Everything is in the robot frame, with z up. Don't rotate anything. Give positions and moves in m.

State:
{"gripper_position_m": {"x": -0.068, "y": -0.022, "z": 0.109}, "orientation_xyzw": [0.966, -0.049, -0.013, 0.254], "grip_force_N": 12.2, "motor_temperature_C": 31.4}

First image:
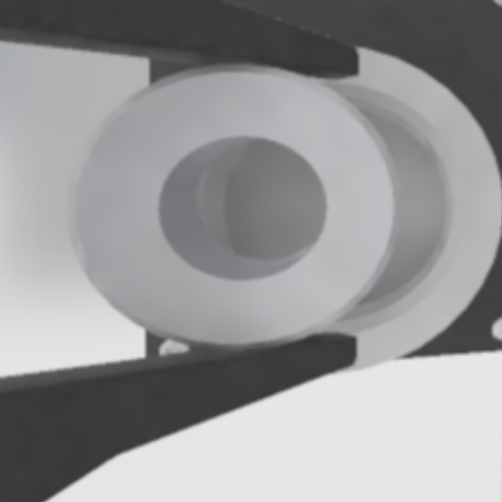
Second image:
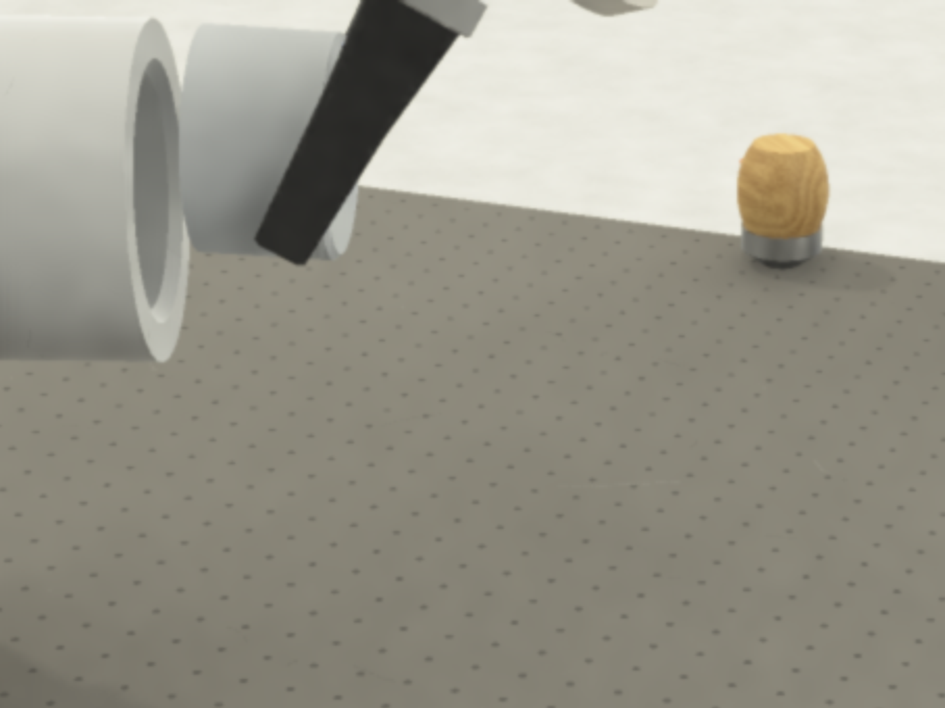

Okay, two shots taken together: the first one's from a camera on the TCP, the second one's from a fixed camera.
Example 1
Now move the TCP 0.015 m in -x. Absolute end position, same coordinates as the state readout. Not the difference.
{"x": -0.083, "y": -0.022, "z": 0.109}
